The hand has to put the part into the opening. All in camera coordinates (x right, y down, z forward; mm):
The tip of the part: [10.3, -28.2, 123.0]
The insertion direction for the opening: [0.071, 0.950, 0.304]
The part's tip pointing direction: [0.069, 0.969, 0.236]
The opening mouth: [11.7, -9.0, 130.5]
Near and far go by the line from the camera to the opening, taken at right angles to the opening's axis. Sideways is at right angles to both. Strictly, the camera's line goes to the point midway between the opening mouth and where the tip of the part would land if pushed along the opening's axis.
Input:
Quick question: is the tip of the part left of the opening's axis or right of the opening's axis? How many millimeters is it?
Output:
0.2 mm right
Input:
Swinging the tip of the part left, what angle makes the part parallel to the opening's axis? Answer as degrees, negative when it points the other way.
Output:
0
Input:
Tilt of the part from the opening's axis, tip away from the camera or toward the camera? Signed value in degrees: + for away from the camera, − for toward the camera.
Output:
-4
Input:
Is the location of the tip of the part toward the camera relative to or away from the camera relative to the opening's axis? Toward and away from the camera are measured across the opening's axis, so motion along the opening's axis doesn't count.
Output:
toward
